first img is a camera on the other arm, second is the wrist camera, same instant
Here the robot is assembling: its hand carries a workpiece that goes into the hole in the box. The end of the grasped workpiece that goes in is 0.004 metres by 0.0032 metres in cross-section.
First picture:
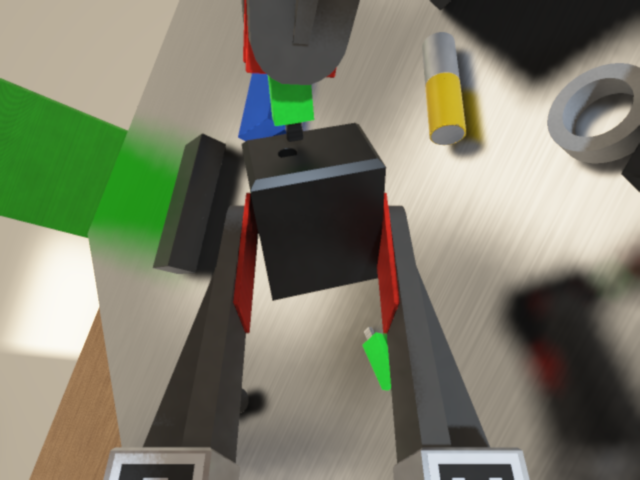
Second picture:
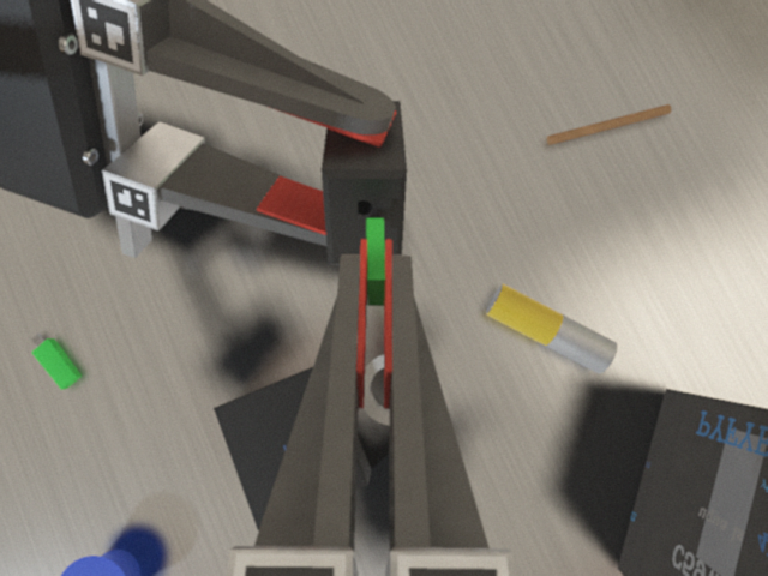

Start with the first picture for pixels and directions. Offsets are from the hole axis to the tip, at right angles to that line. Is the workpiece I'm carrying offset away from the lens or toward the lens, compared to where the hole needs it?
It's offset away from the lens.
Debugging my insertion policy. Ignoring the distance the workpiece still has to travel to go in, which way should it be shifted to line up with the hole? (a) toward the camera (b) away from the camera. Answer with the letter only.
a
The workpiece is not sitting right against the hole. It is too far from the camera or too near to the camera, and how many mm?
Too far from the camera, by 3.1 mm.
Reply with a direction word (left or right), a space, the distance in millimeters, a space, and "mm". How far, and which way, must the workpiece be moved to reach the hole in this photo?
left 2.1 mm
